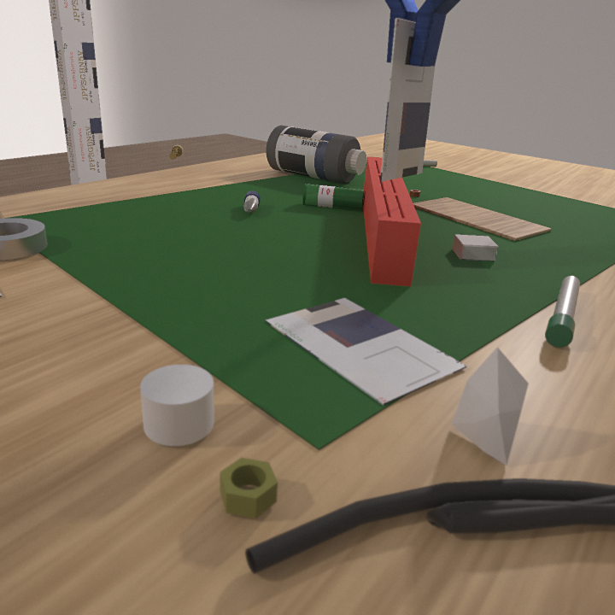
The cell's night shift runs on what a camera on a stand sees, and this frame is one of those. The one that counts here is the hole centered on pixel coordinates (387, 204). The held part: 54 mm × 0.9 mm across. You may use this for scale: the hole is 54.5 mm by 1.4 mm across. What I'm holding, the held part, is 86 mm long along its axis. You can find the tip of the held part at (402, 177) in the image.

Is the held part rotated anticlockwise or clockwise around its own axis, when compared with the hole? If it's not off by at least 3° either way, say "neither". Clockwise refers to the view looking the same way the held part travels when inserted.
clockwise
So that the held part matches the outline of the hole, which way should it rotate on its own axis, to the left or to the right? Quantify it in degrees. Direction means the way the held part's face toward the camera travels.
right, 33°
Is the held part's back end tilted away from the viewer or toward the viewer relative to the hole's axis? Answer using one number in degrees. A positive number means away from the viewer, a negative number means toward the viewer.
3
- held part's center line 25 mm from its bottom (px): (406, 135)
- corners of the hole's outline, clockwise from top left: (383, 194), (385, 194), (391, 216), (388, 216)
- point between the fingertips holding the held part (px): (410, 64)
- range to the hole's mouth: 36.2 cm
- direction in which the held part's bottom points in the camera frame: [-0.04, 0.93, 0.38]
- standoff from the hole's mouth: 18.1 mm
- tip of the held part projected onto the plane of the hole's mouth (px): (398, 205)
